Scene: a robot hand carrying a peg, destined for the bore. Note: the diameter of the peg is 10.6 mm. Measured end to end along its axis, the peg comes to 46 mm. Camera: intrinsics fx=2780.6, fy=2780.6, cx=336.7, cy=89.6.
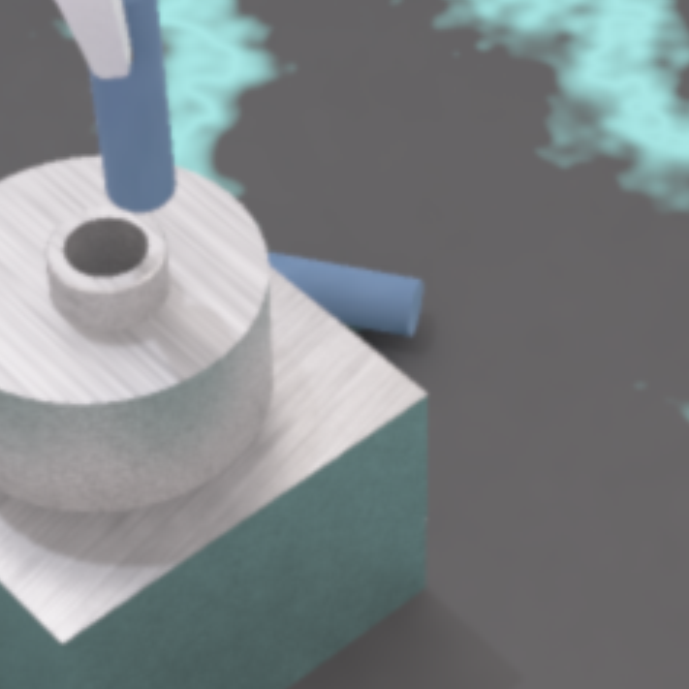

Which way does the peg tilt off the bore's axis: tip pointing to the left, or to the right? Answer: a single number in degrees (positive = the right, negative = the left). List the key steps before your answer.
Tip at (140, 185)
20 mm back along its center line: (130, 98)
If it were straight, that would be at (132, 83)
The difference has a component of 2.9 px to the left
At about 7.04 px/mm, that's 2.9 / 7.04 = 0.4 mm
Its tail end leans asin(0.4 / 20) = 1° that way, so its tip points to the right
Answer: 1
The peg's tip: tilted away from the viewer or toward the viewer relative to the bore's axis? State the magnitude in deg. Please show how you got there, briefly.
Tip at (140, 185)
20 mm back along its center line: (130, 98)
If it were straight, that would be at (132, 83)
The difference has a component of 13.5 px toward the viewer
At about 4.63 px/mm, that's 13.5 / 4.63 = 2.9 mm
Its tail end leans asin(2.9 / 20) = 8° that way, so its tip points away from the viewer
Answer: 8° away
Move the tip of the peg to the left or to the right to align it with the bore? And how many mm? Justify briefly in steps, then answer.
Tip at (140, 185), bore at (106, 247)
Gap along the axis ≈ 13.0 mm
Pushed straight in, it lands at (146, 247)
Its miss has a component of 40.1 px to the right
Scale that way ≈ 6.66 px/mm
Offset = 40.1 / 6.66 = 6.0 mm
Answer: 6.0 mm left
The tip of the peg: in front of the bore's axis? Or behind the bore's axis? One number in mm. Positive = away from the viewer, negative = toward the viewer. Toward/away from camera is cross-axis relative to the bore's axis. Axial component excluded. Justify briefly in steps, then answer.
Tip at (140, 185), bore at (106, 247)
Gap along the axis ≈ 13.0 mm
Pushed straight in, it lands at (146, 247)
Its miss has a component of 4.5 px toward the viewer
Scale that way ≈ 4.65 px/mm
Offset = 4.5 / 4.65 = 1.0 mm
Answer: -1.0
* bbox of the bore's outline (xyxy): [63, 217, 149, 277]
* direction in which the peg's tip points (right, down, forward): [0.02, 0.64, 0.77]
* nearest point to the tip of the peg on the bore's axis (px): (99, 184)
